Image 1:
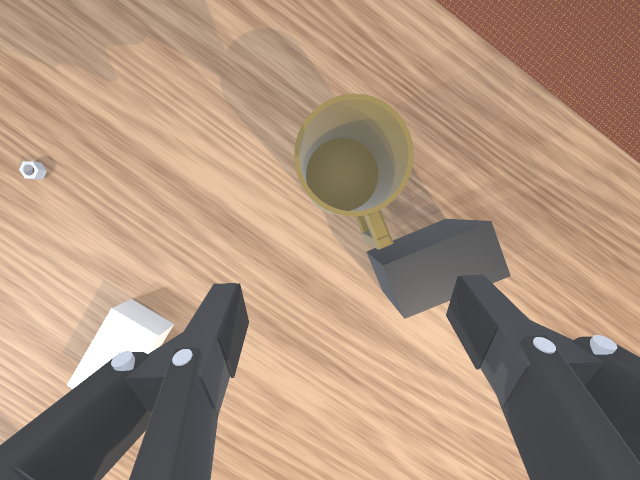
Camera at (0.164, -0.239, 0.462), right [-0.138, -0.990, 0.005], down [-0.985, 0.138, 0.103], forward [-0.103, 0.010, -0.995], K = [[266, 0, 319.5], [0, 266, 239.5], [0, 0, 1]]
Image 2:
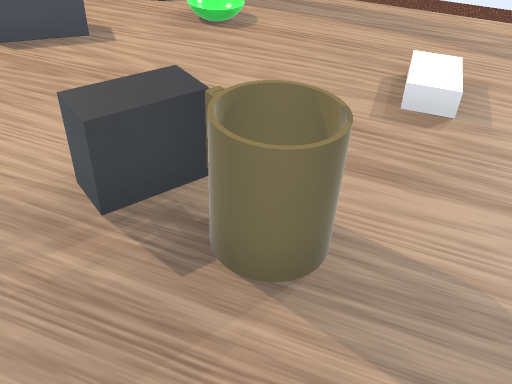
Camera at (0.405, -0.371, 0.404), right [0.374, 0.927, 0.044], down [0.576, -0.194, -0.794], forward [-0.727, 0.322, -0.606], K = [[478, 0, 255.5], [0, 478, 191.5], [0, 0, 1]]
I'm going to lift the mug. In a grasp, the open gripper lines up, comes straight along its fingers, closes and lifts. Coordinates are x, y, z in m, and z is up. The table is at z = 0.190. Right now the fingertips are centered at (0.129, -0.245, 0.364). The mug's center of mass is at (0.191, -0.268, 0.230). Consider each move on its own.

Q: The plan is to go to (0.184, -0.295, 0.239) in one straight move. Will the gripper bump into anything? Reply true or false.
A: true

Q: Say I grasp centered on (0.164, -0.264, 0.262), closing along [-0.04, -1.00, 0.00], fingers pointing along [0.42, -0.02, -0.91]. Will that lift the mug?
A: Yes

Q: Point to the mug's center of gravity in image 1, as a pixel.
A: (348, 176)

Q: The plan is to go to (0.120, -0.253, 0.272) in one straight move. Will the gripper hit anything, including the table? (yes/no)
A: no

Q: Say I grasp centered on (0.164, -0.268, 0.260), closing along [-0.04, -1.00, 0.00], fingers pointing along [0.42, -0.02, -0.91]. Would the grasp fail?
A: No
